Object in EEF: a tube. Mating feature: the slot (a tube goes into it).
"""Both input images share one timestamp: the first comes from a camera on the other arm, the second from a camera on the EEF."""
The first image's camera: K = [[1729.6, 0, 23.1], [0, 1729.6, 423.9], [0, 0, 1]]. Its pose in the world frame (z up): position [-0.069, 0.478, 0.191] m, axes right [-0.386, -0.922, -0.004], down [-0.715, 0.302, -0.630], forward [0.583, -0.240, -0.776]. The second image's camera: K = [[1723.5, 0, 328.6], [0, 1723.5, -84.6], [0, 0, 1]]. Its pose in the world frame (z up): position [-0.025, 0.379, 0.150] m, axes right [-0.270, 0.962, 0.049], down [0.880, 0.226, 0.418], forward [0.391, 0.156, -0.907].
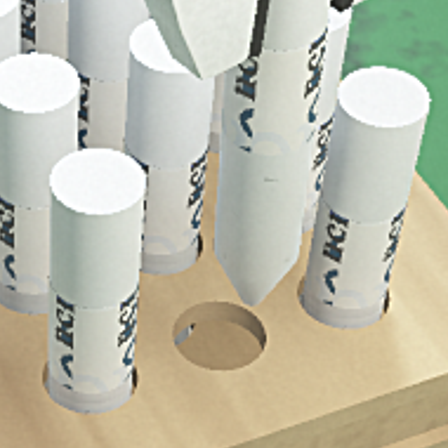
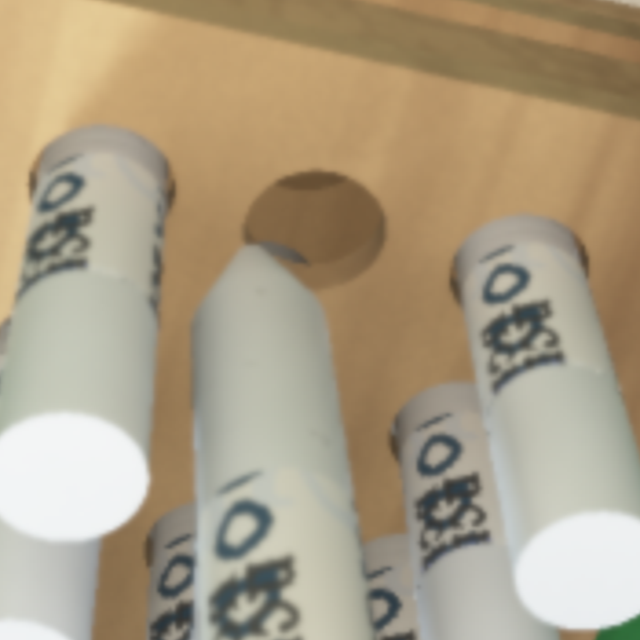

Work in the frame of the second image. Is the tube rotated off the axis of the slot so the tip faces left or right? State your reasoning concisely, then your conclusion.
Tip at [251, 257]
30 mm back along its center line: [280, 557]
If it were straight, that would be at [255, 559]
The difference has a component of 25.2 px right
At about 16.82 px/mm, that's 25.2 / 16.82 = 1.5 mm
Its back end leans asin(1.5 / 30) = 3° that way, so its tip points left
Final answer: left
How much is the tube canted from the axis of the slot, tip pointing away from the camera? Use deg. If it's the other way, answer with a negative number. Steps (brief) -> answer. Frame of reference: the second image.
If it were straight, the tube would be seen about 36° from end-on
It's seen about 36° from end-on
Its back end leans 36 - 36 = 0°
Final answer: 0
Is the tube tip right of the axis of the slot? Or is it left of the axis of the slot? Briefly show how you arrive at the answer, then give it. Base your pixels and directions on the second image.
Tip at [251, 257], slot at [314, 231]
Gap along the axis ≈ 3.0 mm
Pushed straight in, it lands at [251, 234]
Its miss has a component of 63.8 px left
Scale that way ≈ 13.01 px/mm
Offset = 63.8 / 13.01 = 4.9 mm
Final answer: left
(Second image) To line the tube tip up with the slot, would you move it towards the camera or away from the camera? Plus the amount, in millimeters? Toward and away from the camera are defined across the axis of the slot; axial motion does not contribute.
0.0 mm
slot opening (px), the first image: [219, 335]
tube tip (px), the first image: [251, 298]
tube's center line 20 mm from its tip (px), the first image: [263, 176]
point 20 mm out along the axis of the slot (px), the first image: [234, 212]
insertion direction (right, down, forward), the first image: [0.00, 0.63, 0.78]
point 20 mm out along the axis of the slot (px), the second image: [327, 407]
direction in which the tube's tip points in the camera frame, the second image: [-0.10, -0.41, 0.90]
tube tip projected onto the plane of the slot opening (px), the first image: [249, 315]
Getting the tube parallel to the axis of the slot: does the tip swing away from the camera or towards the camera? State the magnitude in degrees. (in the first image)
2° towards
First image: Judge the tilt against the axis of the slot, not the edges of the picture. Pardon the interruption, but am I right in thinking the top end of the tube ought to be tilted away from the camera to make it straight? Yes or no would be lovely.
Yes
